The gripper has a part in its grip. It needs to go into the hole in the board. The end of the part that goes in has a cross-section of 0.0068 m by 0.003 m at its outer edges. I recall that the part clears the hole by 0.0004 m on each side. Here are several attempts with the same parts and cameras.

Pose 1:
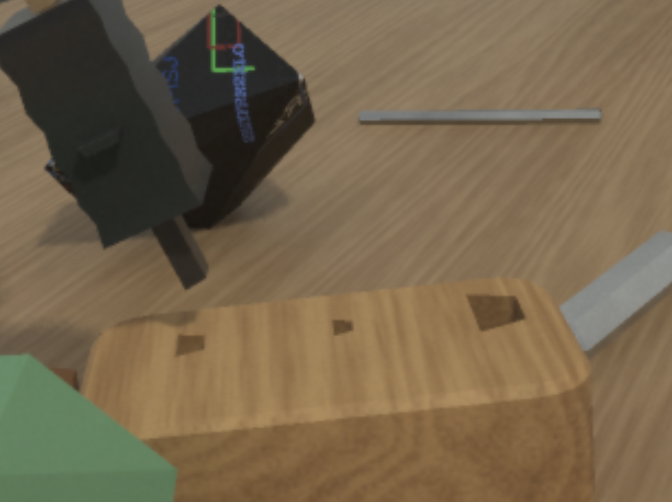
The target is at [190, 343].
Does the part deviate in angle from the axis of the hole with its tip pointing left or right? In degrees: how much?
Right, 20°

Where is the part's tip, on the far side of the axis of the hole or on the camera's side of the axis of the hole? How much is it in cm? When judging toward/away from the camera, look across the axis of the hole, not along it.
Far side, 0.38 cm

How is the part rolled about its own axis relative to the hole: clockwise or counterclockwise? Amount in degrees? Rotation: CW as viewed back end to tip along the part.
Clockwise, 5°

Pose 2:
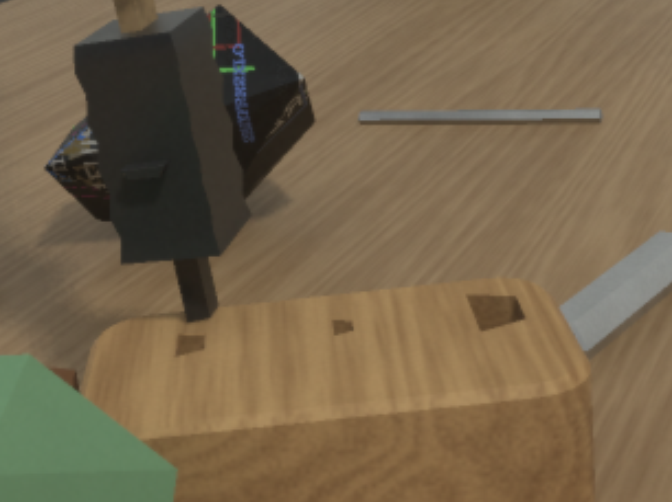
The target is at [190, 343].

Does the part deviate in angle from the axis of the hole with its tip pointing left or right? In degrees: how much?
Right, 5°

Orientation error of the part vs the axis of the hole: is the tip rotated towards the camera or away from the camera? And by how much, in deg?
0°

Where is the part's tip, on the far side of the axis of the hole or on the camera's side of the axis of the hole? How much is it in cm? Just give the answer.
Far side, 0.94 cm

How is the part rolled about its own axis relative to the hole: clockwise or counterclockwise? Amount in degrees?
Clockwise, 16°

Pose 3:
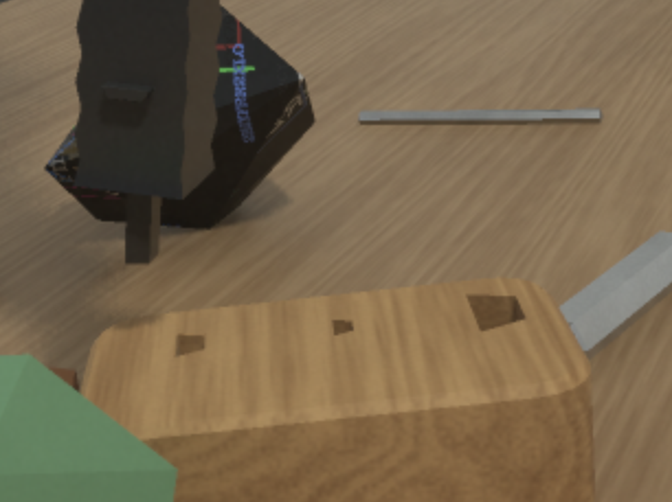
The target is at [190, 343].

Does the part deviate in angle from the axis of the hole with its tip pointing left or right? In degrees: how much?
Left, 10°

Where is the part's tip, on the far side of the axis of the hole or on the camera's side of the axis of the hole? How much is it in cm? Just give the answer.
Far side, 0.19 cm

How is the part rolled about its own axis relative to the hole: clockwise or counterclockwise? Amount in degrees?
Clockwise, 14°

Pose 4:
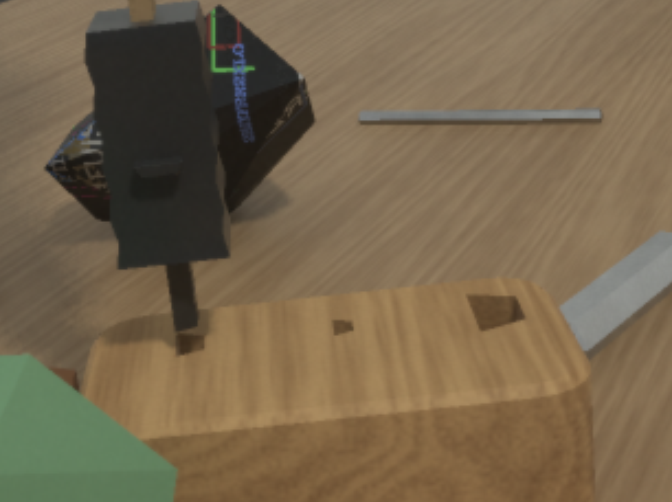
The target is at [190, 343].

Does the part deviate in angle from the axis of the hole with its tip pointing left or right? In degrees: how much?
0°

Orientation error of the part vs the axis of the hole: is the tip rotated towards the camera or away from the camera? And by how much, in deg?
0°

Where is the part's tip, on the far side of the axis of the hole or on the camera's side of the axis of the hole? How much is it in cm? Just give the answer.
0.00 cm

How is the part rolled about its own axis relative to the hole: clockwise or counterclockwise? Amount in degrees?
0°

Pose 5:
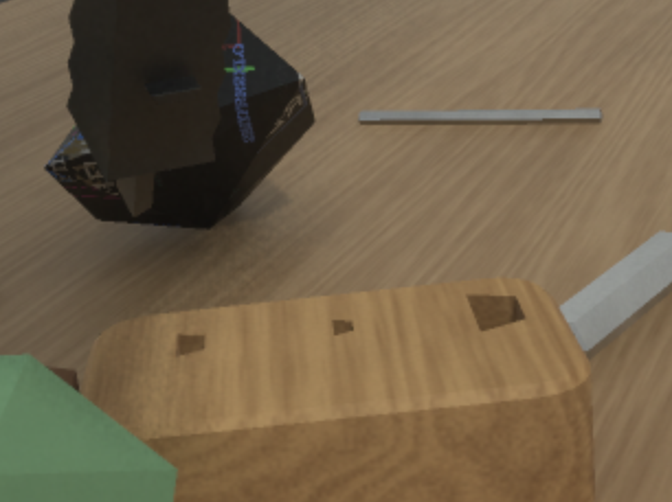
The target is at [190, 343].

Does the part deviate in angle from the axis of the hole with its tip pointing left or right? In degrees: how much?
Left, 10°

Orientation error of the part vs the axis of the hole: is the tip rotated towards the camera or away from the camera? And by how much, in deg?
Away, 25°

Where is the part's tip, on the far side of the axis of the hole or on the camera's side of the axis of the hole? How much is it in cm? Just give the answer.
Far side, 0.24 cm

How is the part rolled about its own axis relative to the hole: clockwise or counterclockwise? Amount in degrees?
Counterclockwise, 23°

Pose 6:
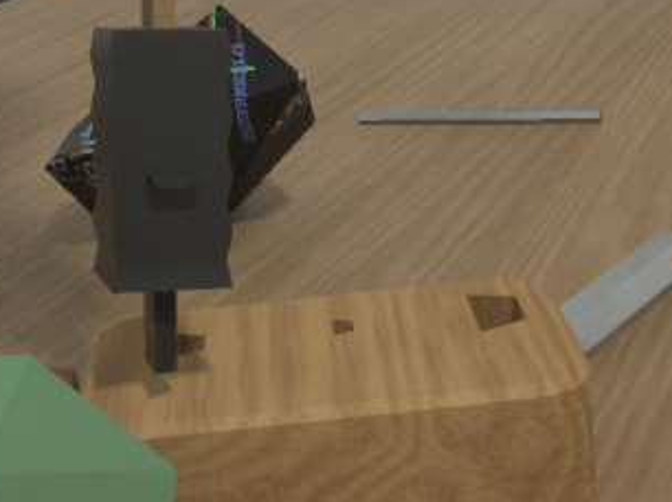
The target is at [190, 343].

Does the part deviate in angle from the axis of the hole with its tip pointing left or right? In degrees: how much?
Left, 8°

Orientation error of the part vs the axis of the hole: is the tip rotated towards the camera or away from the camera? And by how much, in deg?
Towards, 9°

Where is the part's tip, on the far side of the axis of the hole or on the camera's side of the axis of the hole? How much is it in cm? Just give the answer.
Camera's side, 1.57 cm

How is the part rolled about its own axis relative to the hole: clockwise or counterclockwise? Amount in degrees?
Counterclockwise, 15°

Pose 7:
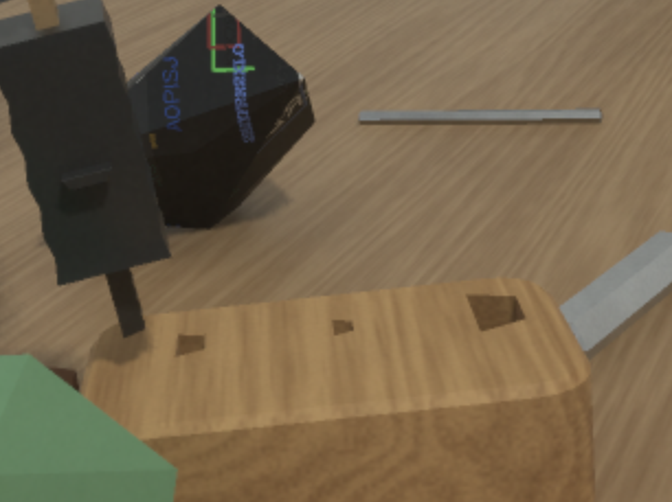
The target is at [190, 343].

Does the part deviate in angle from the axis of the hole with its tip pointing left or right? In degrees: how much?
Right, 6°

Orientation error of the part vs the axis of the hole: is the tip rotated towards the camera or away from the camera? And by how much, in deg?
Away, 3°

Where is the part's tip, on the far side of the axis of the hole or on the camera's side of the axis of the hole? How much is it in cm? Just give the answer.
Camera's side, 0.44 cm

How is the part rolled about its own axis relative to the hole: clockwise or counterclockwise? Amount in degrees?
Counterclockwise, 7°

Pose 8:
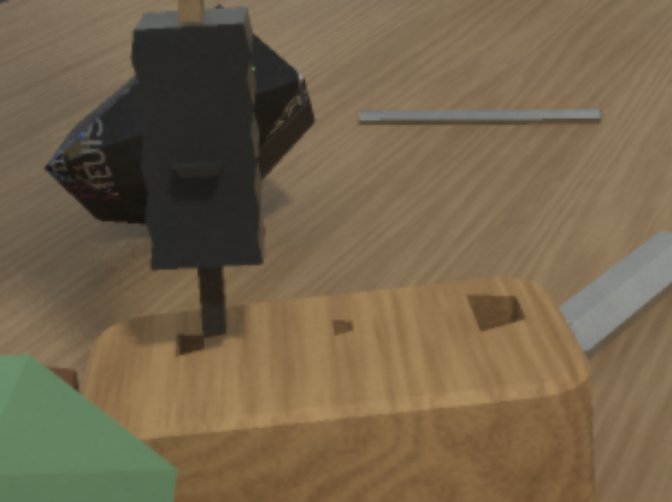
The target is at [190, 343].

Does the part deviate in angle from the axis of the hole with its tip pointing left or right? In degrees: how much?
Left, 3°

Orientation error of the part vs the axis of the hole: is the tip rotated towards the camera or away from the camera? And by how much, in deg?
Towards, 2°

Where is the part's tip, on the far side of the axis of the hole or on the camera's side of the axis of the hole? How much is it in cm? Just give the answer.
Camera's side, 0.18 cm

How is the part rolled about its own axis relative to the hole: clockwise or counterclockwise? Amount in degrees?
Clockwise, 2°
